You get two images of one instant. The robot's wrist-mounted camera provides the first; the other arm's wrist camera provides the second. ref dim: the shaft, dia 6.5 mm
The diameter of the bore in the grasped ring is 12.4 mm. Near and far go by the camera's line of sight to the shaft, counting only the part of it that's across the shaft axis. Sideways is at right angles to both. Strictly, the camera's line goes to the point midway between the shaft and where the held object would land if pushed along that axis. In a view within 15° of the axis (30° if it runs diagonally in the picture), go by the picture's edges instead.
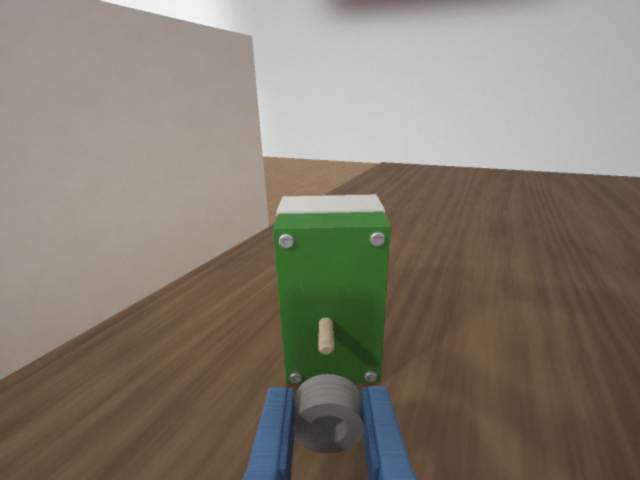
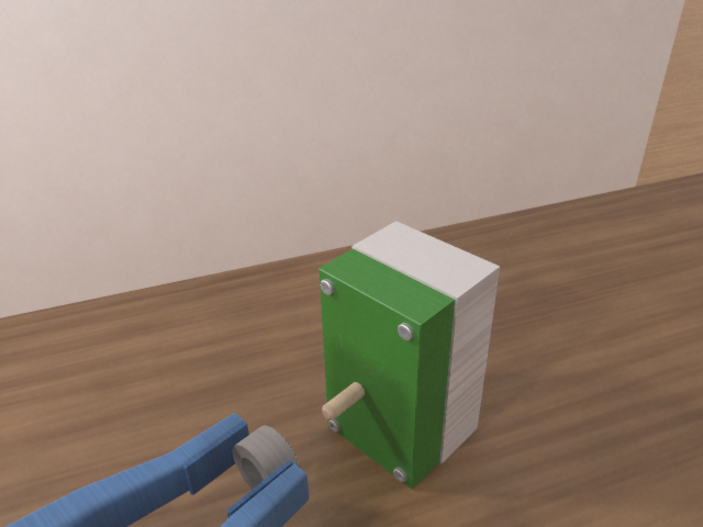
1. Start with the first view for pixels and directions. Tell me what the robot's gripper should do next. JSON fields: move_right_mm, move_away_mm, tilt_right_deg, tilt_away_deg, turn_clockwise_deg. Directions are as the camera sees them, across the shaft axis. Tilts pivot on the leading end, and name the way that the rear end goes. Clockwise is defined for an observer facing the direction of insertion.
{"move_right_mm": -0.1, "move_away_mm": -0.7, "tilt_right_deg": 0, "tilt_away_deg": 1, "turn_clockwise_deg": 0}
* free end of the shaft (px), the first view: (326, 350)
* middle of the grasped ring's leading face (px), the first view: (327, 398)
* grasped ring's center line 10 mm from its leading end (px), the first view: (328, 423)
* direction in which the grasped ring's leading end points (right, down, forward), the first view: [0.00, -0.38, 0.92]
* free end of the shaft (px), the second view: (325, 414)
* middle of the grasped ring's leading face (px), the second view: (279, 452)
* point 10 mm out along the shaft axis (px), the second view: (306, 429)
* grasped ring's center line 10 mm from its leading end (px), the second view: (257, 469)
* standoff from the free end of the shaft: 23 mm
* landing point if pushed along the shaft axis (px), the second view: (326, 416)
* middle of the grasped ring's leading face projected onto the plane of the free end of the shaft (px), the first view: (326, 351)
